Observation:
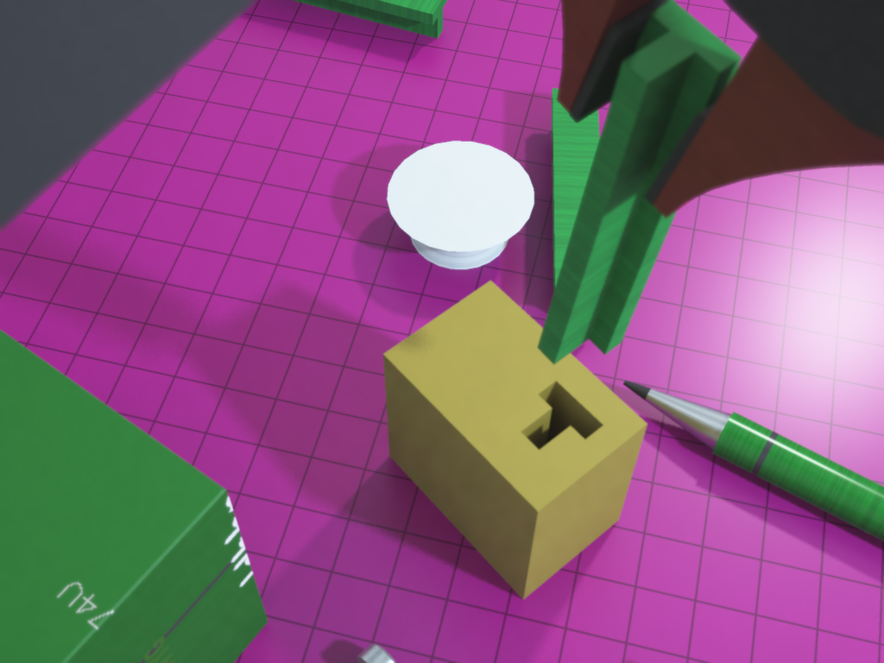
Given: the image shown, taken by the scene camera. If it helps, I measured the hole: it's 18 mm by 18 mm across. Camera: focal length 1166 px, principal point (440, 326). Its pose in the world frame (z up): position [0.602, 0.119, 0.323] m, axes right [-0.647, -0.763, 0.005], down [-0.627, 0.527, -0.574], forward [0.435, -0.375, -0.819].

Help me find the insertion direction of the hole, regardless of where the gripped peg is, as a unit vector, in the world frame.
[0.00, 0.00, -1.00]
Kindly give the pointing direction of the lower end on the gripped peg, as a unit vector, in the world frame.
[0.11, -0.01, -0.99]
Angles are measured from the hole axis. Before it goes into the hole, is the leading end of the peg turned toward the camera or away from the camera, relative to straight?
away
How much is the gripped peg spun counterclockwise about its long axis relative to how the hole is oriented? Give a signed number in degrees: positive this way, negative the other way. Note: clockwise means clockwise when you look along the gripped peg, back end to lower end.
0
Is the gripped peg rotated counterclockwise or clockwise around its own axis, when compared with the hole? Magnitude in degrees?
0°
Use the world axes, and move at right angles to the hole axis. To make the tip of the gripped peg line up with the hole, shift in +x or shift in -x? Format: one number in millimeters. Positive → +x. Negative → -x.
0.0
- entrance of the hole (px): (555, 421)
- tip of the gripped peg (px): (571, 337)
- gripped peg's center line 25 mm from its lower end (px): (590, 280)
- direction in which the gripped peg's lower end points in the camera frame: [-0.07, 0.50, 0.86]
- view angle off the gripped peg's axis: 31°
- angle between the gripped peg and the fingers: 8°
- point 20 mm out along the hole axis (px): (561, 380)
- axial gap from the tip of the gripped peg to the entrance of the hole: 38.6 mm
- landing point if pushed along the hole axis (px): (557, 420)
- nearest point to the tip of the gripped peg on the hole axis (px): (569, 338)
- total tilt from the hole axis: 6°
